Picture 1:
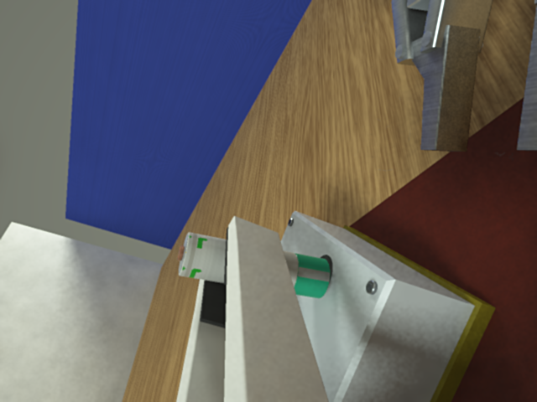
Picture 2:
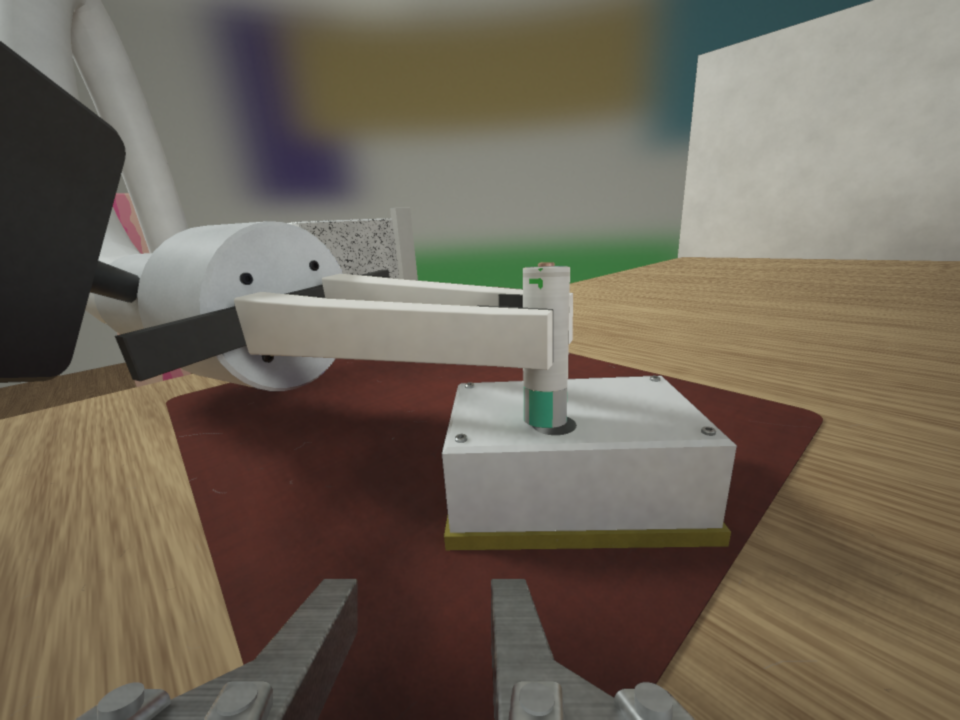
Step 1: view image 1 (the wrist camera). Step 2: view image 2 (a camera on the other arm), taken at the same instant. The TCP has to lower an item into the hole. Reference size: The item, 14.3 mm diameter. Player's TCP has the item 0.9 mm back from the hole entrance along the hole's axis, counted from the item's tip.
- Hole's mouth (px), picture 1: (321,273)
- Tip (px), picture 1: (321,278)
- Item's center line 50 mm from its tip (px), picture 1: (183,253)
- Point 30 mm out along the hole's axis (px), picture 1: (247,250)
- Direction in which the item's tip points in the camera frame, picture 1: [0.94, 0.22, 0.26]
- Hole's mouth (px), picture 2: (553,424)
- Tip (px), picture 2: (544,420)
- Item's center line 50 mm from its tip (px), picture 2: (546,267)
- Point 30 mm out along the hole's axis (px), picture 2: (554,337)
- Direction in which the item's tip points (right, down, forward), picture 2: [0.03, 0.98, 0.21]
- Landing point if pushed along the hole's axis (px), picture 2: (544,423)
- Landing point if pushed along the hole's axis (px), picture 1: (323,279)
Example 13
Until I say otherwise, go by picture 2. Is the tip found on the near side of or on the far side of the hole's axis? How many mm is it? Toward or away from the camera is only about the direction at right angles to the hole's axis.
Far side, 0.5 mm
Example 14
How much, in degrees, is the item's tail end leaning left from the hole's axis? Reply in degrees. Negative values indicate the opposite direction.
-0.6
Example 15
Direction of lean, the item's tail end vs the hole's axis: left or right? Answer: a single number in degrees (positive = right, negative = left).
0.6
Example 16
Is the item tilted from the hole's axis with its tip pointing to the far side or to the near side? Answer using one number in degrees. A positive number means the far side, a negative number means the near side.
-7.1
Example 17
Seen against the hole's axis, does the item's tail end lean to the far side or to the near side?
Far side
